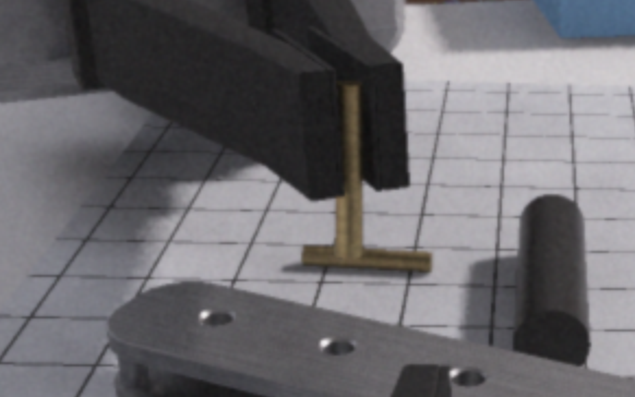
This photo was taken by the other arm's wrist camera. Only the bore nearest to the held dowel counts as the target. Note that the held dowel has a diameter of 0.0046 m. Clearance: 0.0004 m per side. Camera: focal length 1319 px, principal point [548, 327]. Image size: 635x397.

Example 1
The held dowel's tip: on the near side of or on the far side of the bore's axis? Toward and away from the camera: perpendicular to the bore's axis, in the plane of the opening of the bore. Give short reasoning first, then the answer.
Tip at [349, 254], bore at [338, 345]
Gap along the axis ≈ 18.1 mm
Pushed straight in, it lands at [353, 350]
Its miss has a component of 5.4 px to the near side
Scale that way ≈ 2.87 px/mm
Offset = 5.4 / 2.87 = 1.9 mm
Answer: near side
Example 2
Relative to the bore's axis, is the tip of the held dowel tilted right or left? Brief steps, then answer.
Tip at [349, 254]
20 mm back along its center line: [349, 133]
If it were straight, that would be at [343, 138]
The difference has a component of 6.0 px right
At about 6.43 px/mm, that's 6.0 / 6.43 = 0.9 mm
Its rear end leans asin(0.9 / 20) = 3° that way, so its tip points left
Answer: left
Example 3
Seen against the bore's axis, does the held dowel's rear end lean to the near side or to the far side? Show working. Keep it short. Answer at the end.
Tip at [349, 254]
20 mm back along its center line: [349, 133]
If it were straight, that would be at [343, 138]
The difference has a component of 5.6 px to the far side
At about 2.23 px/mm, that's 5.6 / 2.23 = 2.5 mm
Its rear end leans asin(2.5 / 20) = 7° that way, so its tip points to the near side
Answer: far side
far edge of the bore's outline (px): [338, 338]
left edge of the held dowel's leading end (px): [335, 254]
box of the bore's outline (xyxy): [322, 338, 354, 353]
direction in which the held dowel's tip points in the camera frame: [-0.05, 0.93, 0.36]
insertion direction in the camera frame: [-0.03, 0.88, 0.48]
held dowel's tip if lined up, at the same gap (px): [333, 249]
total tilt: 8 degrees
